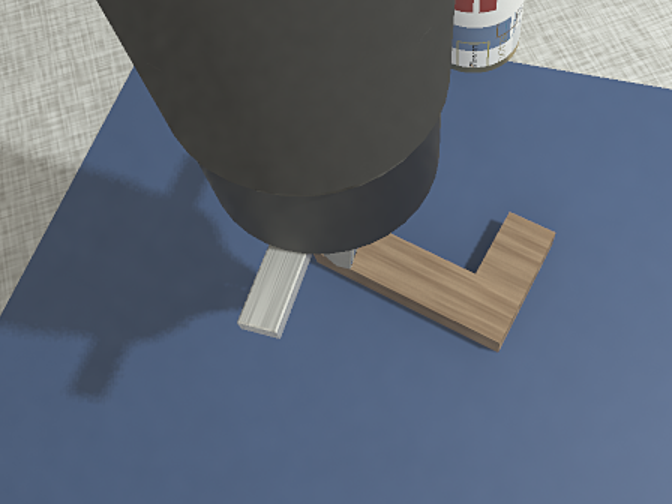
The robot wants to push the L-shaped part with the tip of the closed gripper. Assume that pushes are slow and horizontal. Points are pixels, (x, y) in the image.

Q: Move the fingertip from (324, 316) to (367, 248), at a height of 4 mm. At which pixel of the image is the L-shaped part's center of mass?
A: (443, 273)

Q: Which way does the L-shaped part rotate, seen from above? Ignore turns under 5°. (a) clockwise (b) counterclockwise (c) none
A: a
